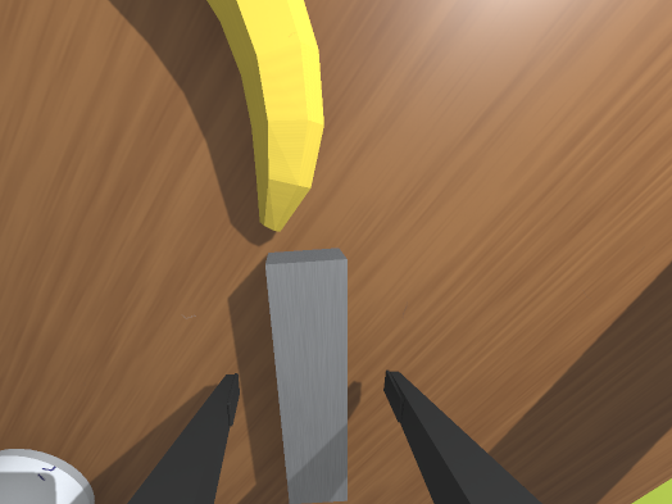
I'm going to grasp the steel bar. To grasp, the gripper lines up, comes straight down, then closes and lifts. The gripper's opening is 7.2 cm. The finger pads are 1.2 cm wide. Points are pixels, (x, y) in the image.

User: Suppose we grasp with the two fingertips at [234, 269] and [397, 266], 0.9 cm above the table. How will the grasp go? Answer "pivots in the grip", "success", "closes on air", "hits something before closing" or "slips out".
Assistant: pivots in the grip
